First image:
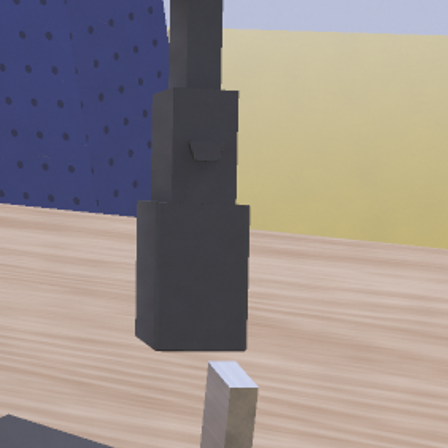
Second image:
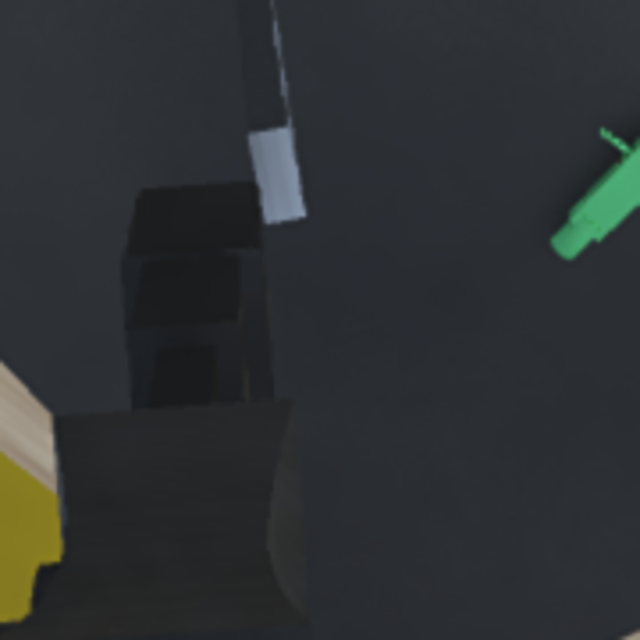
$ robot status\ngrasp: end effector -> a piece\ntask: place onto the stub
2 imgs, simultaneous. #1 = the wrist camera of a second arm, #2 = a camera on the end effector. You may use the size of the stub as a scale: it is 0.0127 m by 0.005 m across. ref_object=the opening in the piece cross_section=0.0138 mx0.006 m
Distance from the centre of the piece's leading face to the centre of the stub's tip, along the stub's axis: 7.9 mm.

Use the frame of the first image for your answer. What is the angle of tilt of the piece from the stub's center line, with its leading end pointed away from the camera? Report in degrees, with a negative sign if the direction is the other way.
-13
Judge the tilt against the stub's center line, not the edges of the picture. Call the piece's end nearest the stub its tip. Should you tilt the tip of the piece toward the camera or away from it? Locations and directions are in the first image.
away
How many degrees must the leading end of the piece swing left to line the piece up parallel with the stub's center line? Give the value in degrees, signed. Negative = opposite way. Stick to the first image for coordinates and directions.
+4
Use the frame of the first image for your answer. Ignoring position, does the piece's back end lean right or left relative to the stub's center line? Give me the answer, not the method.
Left
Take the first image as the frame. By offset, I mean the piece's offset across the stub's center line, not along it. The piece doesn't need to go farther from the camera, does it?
Yes, it does.
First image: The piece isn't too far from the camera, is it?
No, it isn't.
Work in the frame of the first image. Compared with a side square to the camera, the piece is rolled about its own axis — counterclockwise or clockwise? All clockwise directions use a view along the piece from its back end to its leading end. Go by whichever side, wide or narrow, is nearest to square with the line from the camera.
Counterclockwise
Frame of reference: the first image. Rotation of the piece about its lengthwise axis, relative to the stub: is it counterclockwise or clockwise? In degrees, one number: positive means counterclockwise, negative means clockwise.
-7
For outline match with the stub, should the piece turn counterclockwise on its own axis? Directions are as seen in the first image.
Yes
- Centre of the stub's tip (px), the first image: [232, 374]
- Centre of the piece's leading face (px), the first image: [189, 344]
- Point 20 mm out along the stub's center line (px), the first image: [244, 261]
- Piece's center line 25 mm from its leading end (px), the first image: [192, 188]
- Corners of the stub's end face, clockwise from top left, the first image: [208, 361], [235, 361], [258, 387], [230, 387]
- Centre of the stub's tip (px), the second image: [276, 176]
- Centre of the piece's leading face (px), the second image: [204, 275]
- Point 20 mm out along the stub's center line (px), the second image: [288, 269]
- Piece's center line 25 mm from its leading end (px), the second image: [197, 366]
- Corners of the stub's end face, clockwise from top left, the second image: [247, 134], [288, 126], [305, 216], [266, 224]
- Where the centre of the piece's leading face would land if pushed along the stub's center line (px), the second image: [203, 238]
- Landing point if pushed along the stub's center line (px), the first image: [185, 389]
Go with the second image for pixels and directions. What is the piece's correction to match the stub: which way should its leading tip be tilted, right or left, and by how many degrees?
Left, 2 degrees
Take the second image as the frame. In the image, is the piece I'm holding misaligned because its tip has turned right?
Yes
